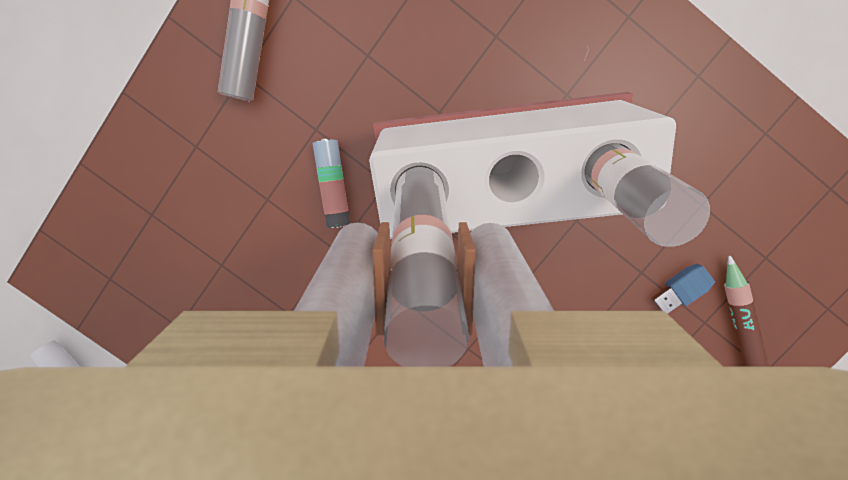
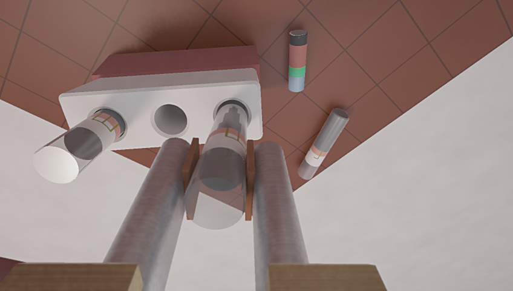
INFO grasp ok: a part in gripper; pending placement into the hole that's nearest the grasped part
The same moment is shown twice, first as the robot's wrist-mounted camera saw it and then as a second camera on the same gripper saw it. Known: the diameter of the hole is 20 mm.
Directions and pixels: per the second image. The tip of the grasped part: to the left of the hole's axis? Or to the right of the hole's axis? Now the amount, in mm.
0.0 mm

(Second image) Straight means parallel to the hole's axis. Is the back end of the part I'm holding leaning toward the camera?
Yes.

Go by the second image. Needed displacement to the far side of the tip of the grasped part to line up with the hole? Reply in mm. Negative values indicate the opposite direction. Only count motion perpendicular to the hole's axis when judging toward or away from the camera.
-1.2

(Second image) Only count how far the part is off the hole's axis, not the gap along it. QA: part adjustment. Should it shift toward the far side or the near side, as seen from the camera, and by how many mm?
Near side, 1.2 mm

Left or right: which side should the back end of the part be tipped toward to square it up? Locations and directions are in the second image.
Right

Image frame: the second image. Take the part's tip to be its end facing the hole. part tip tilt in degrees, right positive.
2

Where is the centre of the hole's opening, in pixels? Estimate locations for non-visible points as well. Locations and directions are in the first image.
(419, 191)

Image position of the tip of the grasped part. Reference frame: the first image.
(419, 188)

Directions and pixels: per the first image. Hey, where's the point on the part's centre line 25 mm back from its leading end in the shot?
(421, 215)

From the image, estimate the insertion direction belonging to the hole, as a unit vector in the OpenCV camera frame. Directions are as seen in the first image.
[0.00, -0.43, 0.90]

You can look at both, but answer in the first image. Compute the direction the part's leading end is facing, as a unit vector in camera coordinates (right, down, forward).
[-0.02, -0.47, 0.88]

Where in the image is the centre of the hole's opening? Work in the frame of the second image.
(232, 116)

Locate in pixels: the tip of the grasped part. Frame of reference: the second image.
(232, 118)

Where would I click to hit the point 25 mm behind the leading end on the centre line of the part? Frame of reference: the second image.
(229, 132)

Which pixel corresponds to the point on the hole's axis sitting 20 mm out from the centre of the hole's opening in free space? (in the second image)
(231, 128)

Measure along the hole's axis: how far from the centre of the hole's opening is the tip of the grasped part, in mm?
0.6 mm

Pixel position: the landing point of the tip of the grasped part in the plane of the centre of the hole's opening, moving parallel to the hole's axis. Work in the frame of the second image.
(232, 118)

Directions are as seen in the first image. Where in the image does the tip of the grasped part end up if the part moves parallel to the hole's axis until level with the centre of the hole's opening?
(419, 188)
